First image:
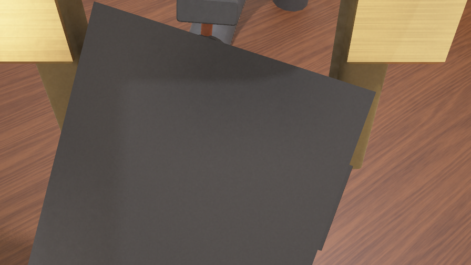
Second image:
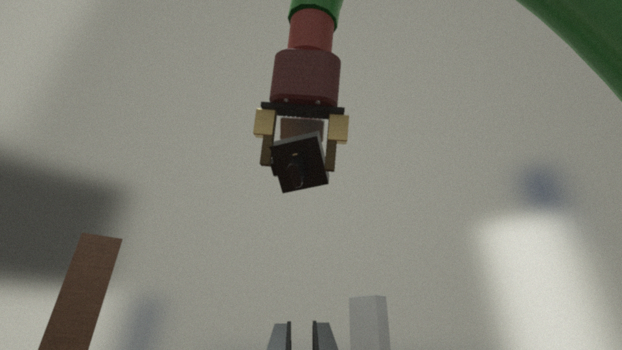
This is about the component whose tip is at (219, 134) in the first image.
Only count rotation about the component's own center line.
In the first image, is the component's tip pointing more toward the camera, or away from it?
away
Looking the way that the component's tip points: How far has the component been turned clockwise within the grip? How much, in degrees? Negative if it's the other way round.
17
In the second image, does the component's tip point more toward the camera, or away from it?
toward
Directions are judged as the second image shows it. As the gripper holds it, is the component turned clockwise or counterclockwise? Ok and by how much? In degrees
17 degrees counterclockwise
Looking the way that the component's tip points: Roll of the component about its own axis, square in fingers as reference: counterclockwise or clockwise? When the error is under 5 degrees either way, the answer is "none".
clockwise
